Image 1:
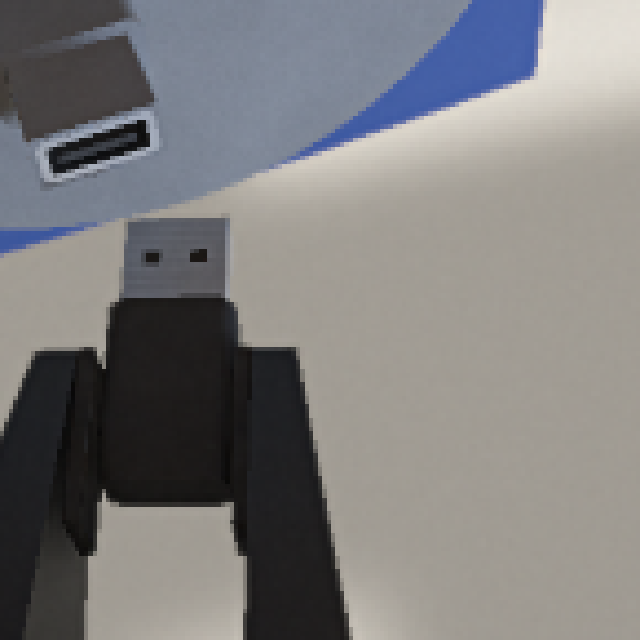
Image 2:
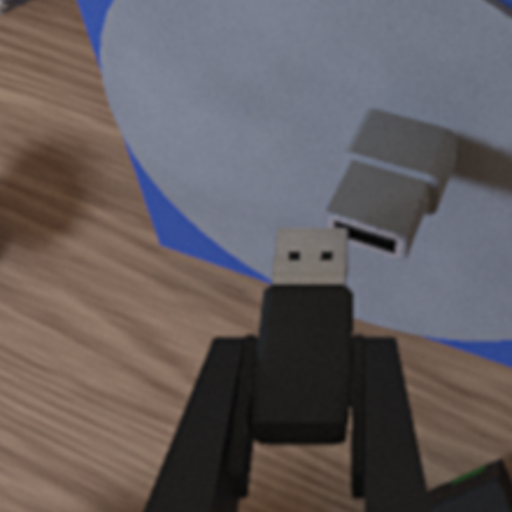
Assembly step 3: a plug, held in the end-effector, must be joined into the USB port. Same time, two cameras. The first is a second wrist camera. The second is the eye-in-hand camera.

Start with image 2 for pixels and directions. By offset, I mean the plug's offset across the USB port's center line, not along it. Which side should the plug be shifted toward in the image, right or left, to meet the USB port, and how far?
Right, 8 mm

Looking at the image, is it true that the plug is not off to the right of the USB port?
Yes

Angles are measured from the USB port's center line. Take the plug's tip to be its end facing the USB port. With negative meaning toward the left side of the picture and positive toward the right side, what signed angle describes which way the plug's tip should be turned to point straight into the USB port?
+19°

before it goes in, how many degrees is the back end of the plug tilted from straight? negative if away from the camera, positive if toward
+9°

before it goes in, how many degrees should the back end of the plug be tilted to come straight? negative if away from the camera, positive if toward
-9°

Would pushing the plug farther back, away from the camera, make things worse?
No
